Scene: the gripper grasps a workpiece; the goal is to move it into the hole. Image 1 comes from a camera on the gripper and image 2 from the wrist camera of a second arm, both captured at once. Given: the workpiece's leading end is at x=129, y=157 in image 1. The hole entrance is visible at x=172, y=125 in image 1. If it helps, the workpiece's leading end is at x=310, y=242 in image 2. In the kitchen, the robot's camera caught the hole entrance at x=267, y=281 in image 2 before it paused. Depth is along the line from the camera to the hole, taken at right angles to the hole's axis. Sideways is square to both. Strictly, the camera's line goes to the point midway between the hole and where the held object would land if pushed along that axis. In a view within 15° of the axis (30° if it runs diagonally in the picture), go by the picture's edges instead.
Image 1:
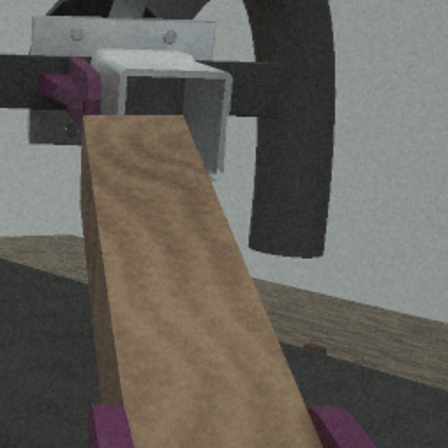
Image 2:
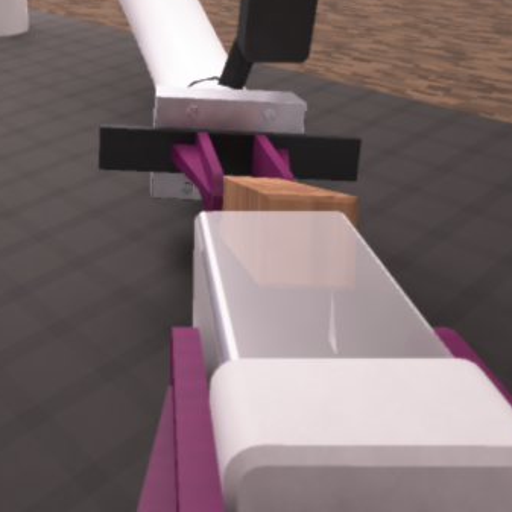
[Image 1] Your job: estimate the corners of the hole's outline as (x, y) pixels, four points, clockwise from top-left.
x=127, y=75, x=225, y=79, x=216, y=174, x=120, y=171
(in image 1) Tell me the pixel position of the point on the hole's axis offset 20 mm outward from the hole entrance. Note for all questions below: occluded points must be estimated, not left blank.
x=188, y=139
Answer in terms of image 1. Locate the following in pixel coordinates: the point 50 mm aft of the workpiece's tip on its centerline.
x=161, y=292
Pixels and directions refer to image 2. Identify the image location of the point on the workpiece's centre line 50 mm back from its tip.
x=270, y=219
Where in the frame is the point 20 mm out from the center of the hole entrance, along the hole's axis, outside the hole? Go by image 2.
x=251, y=238
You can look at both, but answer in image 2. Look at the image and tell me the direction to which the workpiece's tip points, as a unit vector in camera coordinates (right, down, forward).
[-0.02, 0.00, -1.00]
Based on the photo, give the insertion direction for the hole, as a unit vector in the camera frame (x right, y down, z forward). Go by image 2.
[-0.02, 0.26, -0.96]
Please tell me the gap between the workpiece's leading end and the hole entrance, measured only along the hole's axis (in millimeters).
26.1 mm
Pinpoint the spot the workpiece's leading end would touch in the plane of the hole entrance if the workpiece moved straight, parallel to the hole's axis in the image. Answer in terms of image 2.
x=342, y=298
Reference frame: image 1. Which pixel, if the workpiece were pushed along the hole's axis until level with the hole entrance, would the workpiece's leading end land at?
x=115, y=138
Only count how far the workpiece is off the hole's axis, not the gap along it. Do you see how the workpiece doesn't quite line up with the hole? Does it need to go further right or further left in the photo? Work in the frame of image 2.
It needs to go further left.
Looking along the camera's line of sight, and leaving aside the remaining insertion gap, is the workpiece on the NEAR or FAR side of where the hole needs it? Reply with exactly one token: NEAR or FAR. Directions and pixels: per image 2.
FAR
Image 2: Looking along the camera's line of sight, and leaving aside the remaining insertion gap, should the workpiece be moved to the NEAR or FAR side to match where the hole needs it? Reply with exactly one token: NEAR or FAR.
NEAR
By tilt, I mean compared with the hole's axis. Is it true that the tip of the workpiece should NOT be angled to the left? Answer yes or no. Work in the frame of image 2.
no
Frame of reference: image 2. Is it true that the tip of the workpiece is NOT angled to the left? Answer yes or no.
yes
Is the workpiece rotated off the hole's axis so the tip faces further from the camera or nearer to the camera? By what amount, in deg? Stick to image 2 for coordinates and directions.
Nearer, 14°
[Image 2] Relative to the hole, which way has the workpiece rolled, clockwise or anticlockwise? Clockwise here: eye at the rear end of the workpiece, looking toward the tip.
Anticlockwise
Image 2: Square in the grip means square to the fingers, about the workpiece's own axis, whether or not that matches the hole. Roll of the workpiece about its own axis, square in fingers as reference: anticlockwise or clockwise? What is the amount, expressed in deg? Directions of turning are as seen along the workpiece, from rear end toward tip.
0°
